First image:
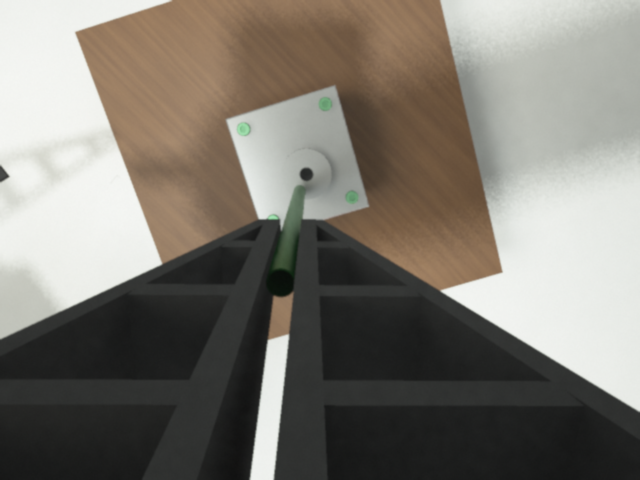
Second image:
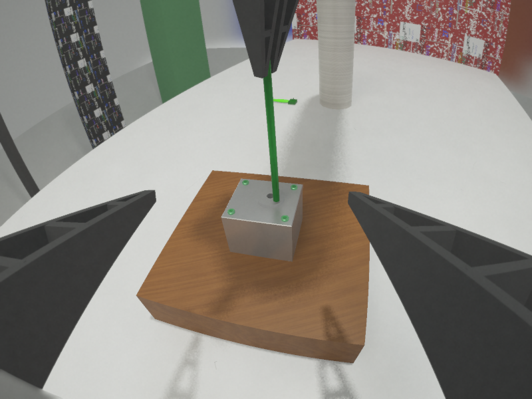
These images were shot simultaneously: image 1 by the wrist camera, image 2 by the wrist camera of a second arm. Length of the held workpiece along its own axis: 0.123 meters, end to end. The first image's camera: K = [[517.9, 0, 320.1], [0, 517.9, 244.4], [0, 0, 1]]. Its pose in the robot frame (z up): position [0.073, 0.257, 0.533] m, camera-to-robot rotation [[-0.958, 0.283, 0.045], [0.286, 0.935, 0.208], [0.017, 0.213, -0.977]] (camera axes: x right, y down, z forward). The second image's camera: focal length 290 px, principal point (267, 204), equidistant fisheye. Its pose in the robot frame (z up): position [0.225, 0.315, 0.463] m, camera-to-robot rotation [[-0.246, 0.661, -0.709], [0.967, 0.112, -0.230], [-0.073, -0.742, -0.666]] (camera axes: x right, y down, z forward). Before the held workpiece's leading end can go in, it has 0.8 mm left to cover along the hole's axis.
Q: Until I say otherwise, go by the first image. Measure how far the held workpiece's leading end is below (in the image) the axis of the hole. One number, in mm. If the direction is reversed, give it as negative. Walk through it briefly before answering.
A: Tip at (299, 190), hole at (306, 174)
Gap along the axis ≈ 0.8 mm
Pushed straight in, it lands at (299, 190)
Its miss has a component of 16.3 px down in the image
Scale that way ≈ 2.63 px/mm
Offset = 16.3 / 2.63 = 6.2 mm
=> 6.2
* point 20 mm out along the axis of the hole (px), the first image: (305, 178)
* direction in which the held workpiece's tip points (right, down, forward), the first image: [-0.02, -0.21, 0.98]
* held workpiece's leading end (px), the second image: (276, 199)
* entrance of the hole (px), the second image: (270, 195)
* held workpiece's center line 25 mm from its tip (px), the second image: (274, 169)
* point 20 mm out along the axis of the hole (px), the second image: (268, 172)
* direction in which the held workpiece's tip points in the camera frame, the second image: [0.07, 0.74, 0.67]
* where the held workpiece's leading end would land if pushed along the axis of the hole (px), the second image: (276, 200)
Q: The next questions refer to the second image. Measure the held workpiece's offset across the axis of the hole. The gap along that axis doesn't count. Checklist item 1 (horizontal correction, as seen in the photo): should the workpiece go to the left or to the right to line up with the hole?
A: Left
